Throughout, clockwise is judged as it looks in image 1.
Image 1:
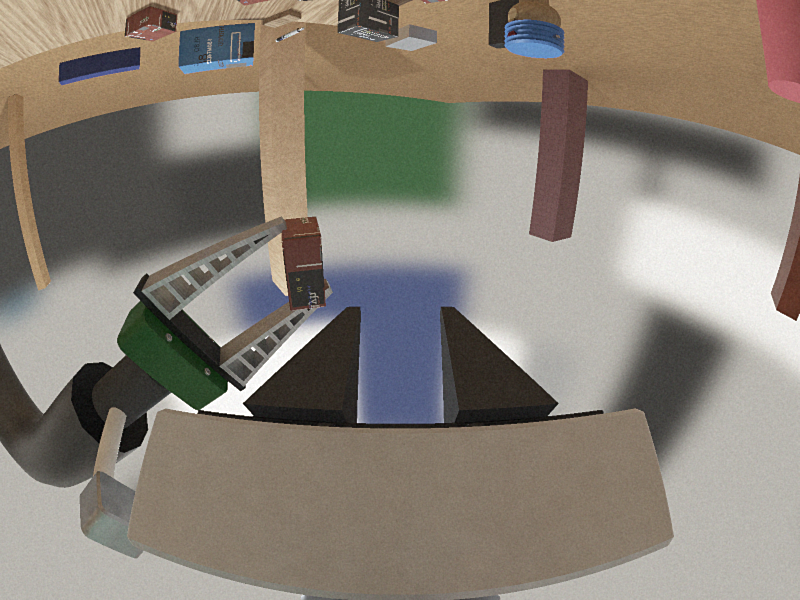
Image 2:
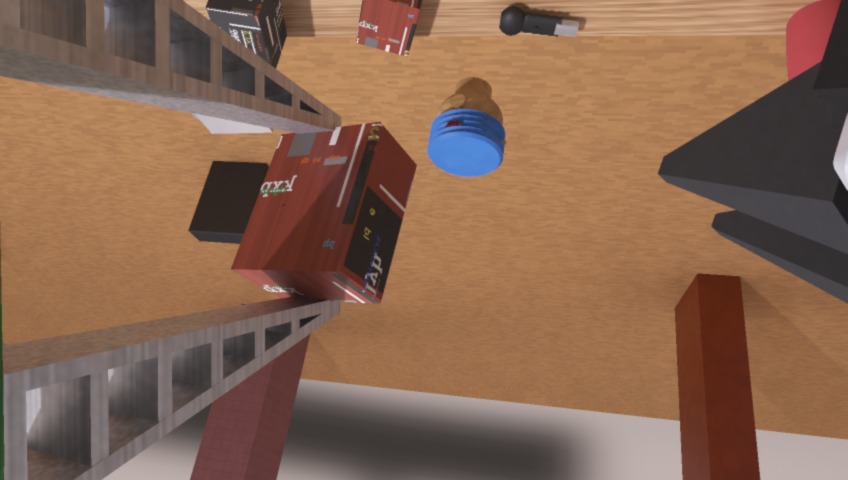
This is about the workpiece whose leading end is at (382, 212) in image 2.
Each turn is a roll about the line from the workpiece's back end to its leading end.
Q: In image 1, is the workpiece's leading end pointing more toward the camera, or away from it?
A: toward

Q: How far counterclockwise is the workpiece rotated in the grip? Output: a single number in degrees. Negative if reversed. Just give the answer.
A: -28.1
